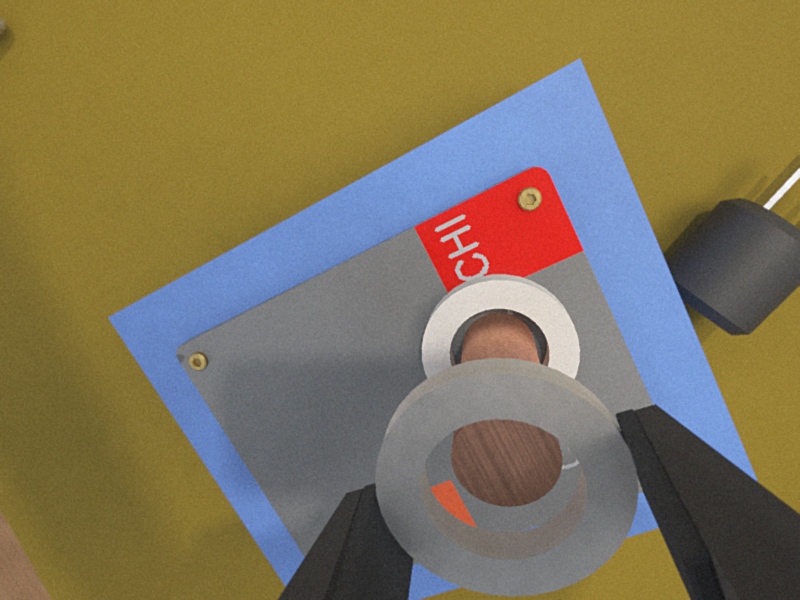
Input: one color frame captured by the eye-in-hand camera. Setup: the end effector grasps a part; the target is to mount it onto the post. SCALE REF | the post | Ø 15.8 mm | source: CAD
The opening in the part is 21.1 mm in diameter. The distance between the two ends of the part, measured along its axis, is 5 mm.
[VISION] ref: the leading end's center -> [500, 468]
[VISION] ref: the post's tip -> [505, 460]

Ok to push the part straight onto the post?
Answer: Yes. It's lined up and straight, so slide it straight on.
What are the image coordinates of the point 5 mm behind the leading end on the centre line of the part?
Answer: [501, 491]
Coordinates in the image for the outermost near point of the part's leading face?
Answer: [494, 357]
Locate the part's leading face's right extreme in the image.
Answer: [627, 468]
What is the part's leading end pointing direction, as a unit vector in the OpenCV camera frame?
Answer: [0.15, -0.28, 0.95]
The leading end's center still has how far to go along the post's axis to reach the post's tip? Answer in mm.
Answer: 3 mm
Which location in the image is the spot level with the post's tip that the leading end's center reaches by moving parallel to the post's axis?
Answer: [500, 456]
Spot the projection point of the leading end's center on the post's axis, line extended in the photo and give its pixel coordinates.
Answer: [506, 473]
